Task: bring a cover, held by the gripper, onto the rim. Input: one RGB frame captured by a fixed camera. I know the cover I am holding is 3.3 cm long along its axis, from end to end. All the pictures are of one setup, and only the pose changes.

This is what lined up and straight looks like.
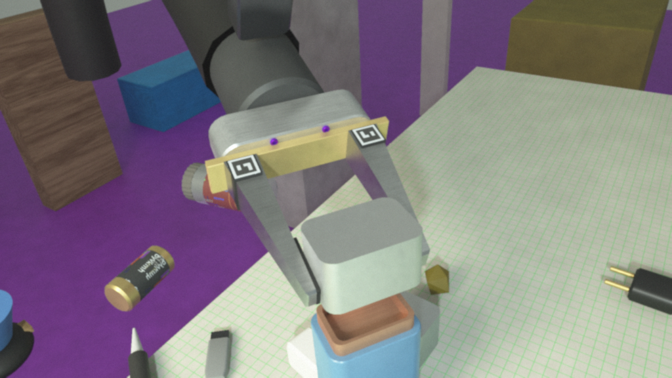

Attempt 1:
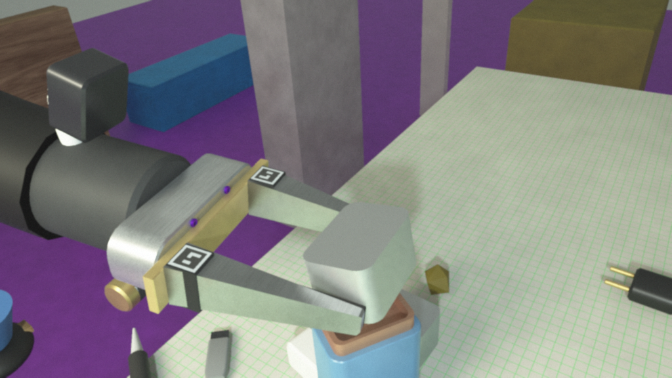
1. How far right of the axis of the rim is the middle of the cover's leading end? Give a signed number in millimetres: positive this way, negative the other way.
2.6
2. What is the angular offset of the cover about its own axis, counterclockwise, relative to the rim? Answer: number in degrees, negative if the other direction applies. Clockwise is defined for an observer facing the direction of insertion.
37.4
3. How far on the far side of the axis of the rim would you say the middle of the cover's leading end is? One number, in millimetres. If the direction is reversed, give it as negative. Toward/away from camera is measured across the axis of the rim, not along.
-1.0
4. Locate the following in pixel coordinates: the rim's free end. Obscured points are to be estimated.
[364, 311]
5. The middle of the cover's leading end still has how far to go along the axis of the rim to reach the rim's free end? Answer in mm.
22.1 mm
